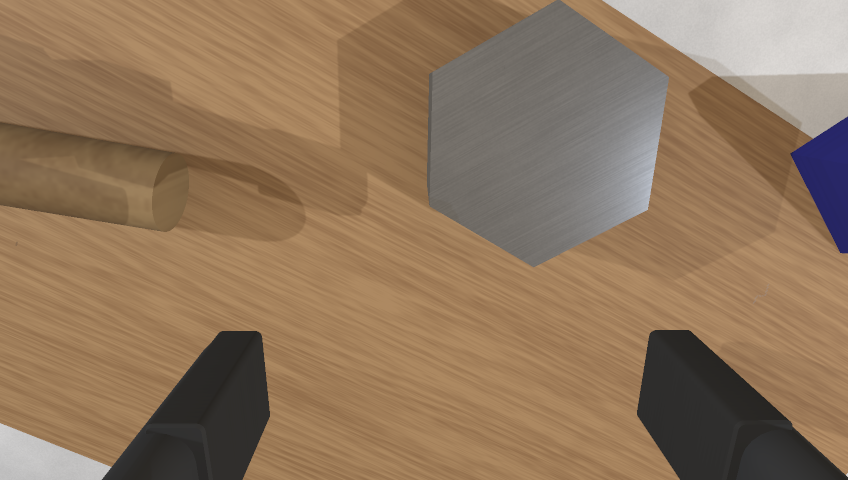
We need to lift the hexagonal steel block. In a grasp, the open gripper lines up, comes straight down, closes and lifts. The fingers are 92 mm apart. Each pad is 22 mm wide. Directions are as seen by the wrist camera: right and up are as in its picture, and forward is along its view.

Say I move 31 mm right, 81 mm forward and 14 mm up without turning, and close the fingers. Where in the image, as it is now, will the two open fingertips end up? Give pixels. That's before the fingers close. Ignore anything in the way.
(405, 287) and (629, 287)

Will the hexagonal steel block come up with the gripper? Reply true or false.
false
